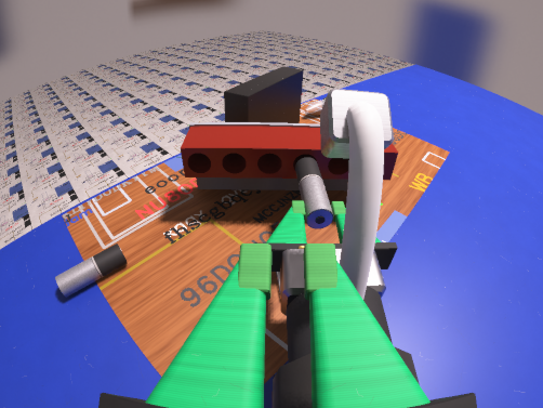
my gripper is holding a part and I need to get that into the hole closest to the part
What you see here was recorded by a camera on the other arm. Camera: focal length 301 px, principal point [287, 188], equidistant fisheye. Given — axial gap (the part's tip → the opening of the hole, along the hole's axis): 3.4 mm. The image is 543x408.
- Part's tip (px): [306, 166]
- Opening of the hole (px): [305, 164]
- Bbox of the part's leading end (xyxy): [295, 157, 317, 175]
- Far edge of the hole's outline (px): [307, 174]
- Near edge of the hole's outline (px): [303, 154]
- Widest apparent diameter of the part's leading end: 23 px
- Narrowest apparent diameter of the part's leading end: 18 px
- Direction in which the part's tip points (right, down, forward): [-0.10, -0.61, 0.78]
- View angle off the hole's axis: 34 degrees
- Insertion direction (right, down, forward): [-0.06, -0.61, 0.79]
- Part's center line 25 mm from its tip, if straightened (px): [309, 182]
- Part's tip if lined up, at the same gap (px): [305, 166]

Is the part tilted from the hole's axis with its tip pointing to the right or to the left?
Left

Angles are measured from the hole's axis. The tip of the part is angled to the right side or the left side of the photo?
It is angled to the left side.

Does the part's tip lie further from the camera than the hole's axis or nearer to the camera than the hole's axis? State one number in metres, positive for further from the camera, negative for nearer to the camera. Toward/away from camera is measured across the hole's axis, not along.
0.0003

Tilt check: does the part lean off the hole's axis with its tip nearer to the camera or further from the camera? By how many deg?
1 degree nearer

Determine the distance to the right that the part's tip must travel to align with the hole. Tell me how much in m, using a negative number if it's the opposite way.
-0.0006
